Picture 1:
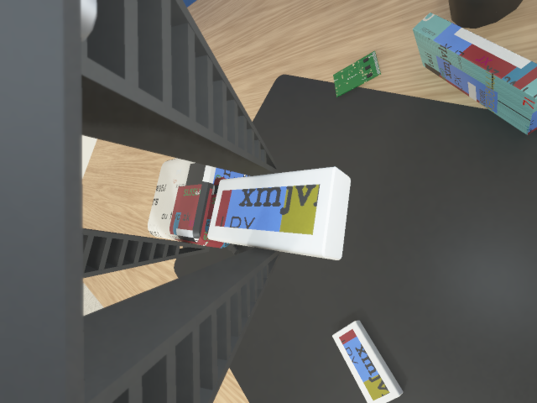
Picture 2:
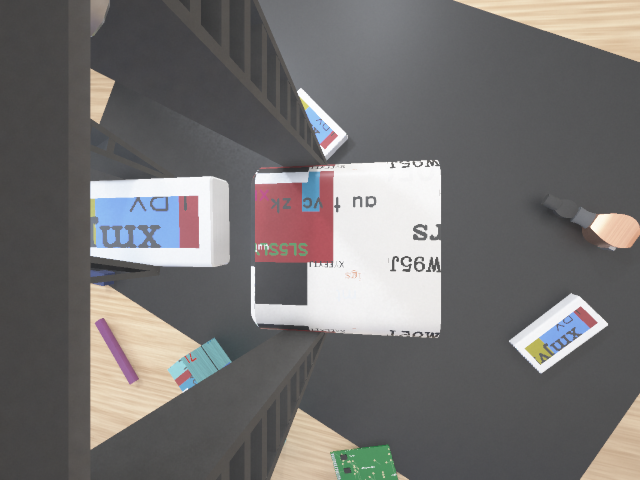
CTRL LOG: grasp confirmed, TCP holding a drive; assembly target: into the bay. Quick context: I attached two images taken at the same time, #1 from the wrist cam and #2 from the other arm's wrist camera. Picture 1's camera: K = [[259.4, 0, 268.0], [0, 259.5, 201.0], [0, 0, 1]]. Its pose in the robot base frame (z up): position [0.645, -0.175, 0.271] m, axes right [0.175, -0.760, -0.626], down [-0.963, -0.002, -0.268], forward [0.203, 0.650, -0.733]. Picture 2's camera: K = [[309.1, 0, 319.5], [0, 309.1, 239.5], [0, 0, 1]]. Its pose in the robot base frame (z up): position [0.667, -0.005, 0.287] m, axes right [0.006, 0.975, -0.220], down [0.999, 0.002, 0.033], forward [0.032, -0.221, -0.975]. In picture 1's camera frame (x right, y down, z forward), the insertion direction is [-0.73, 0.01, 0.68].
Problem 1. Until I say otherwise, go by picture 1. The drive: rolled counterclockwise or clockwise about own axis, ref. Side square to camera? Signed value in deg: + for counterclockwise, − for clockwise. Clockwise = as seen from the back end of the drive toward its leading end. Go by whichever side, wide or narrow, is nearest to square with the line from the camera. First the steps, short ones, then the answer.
Across its leading end, its midline runs from (217, 239) to (229, 183)
Square to the camera, that would run from (222, 240) to (224, 182)
So it's rolled about 13° clockwise
Final answer: -13
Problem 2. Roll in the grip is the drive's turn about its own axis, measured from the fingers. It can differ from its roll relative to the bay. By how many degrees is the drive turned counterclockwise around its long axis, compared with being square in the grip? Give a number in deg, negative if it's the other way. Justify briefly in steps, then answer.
Across its leading end, its midline runs from (217, 239) to (229, 183)
Square in the fingers, that would run from (223, 240) to (223, 182)
So it's rolled about 16° clockwise
Final answer: -16
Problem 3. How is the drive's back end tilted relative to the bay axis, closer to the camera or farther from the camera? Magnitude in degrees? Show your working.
If it were straight, the drive would be seen about 37° from end-on
It's seen about 37° from end-on
Its back end leans 37 - 37 = 0°
Final answer: 0 deg
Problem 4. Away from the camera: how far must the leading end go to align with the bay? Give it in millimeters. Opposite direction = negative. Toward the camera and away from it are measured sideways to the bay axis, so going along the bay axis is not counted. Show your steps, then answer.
Picture 1: leading end at (223, 211), bay at (220, 206)
Picture 2: leading end at (221, 222), bay at (262, 234)
Let g be the gap along the axis, d the offset away from picture 1's camera, and s the offset downward in picture 1
s ≈ 2.7 mm
In picture 1 it looks 1.4 mm out along the axis: 0.59 g + 0.8 d - 0.01 s = 1.4
In picture 2 it looks 14.9 mm out along the axis: 0.94 g - 0.34 d - 0.08 s = 14.9
Solving: g = 13.2 mm, d = -8.0 mm
Final answer: 8.0
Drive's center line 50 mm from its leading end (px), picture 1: (298, 212)
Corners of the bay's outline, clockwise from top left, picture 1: (216, 175), (235, 183), (225, 235), (204, 232)
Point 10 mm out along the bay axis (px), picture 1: (231, 206)
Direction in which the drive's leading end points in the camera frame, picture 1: [-0.73, 0.01, 0.68]
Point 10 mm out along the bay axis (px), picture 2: (238, 234)
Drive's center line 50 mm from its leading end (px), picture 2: (105, 223)
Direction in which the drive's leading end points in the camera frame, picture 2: [0.98, 0.00, -0.17]
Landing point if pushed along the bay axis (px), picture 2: (255, 221)
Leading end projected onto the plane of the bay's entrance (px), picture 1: (209, 210)
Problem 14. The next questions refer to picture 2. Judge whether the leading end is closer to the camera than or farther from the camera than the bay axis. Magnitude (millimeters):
Closer, 7.1 mm
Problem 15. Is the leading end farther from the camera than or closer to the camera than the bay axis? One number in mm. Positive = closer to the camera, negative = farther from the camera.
7.1
